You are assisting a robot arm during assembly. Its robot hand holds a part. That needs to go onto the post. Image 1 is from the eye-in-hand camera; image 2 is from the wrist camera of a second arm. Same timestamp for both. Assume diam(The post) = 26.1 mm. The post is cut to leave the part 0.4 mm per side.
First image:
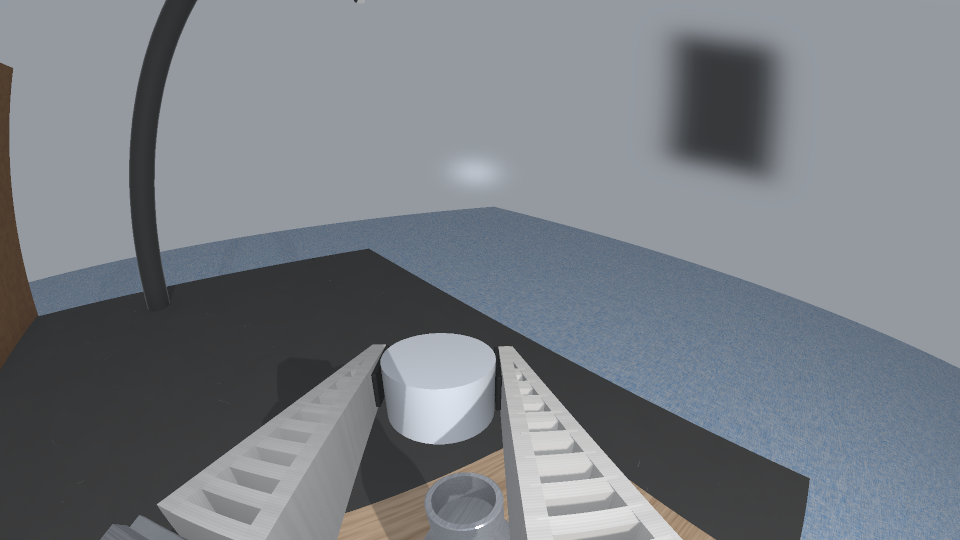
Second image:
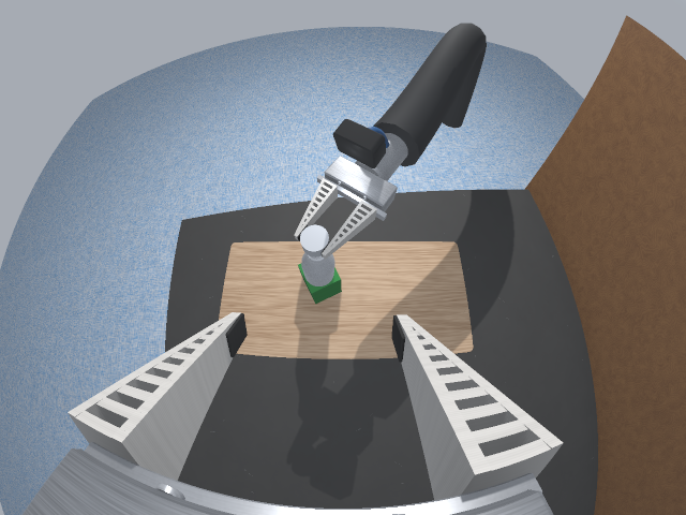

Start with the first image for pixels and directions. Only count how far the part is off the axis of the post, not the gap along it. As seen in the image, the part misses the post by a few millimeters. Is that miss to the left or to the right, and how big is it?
To the left, 3 mm

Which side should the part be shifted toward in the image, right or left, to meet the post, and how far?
Right, 3 mm

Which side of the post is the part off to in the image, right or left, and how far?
Left, 3 mm

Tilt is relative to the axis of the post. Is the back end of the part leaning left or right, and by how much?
Right, 4°

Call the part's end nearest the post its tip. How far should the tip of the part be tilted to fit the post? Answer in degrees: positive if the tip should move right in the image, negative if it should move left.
+4°

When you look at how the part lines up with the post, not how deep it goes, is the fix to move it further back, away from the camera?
No

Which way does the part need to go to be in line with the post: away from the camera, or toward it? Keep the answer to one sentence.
It needs to go toward the camera.
